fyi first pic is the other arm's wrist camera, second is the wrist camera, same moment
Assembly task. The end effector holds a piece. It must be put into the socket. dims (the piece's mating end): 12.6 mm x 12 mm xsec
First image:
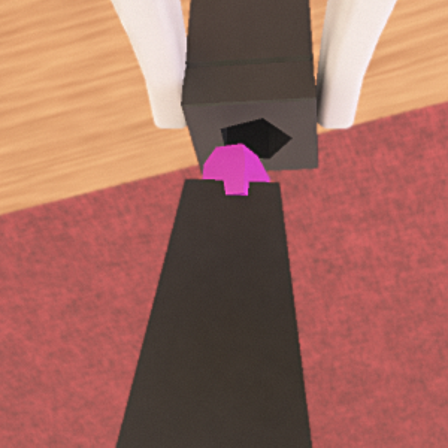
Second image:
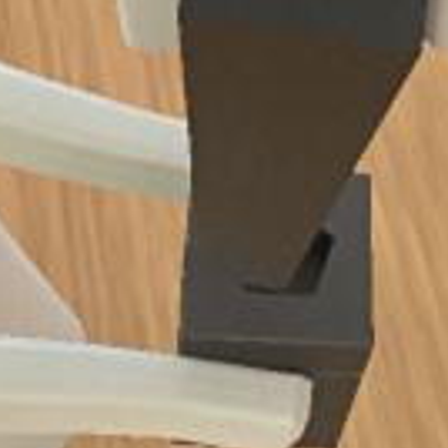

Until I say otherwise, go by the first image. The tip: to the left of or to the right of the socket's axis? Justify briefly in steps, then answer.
Tip at (234, 155), socket at (254, 140)
Gap along the axis ≈ 6.7 mm
Pushed straight in, it lands at (235, 126)
Its miss has a component of 18.8 px to the left
Scale that way ≈ 5.06 px/mm
Offset = 18.8 / 5.06 = 3.7 mm
Final answer: left
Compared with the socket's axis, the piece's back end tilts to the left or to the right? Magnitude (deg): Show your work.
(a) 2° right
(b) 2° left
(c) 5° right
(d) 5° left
Tip at (234, 155)
30 mm back along its center line: (225, 312)
If it were straight, that would be at (230, 311)
The difference has a component of 5.7 px to the left
At about 6.18 px/mm, that's 5.7 / 6.18 = 0.9 mm
Its back end leans asin(0.9 / 30) = 2° that way, so its tip points to the right
Final answer: b
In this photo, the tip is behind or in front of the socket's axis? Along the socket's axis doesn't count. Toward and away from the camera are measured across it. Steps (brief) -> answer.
The first image: tip at (234, 155), socket at (254, 140)
The second image: tip at (246, 248), socket at (280, 251)
Let g be the gap along the axis, d the offset away from the first image's camera, and s the offset to the right in the first image
s ≈ -3.7 mm
In the first image it looks 2.9 mm out along the axis: 0.82 g + 0.57 d + 0.01 s = 2.9
In the second image it looks -4.3 mm across the axis (right is positive): 1.0 d - 0.06 s = -4.3
Solving: g = 6.7 mm, d = -4.5 mm
Final answer: in front
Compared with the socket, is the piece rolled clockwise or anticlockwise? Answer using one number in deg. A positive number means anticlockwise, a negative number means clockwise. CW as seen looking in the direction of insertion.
-7
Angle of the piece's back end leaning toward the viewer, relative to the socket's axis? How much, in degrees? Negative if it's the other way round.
-1
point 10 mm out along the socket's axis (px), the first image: (254, 183)
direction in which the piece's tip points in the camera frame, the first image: [0.04, -0.79, 0.61]
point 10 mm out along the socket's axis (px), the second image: (288, 216)
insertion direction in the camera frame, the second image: [-0.11, 0.57, 0.81]
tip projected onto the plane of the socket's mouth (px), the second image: (243, 271)
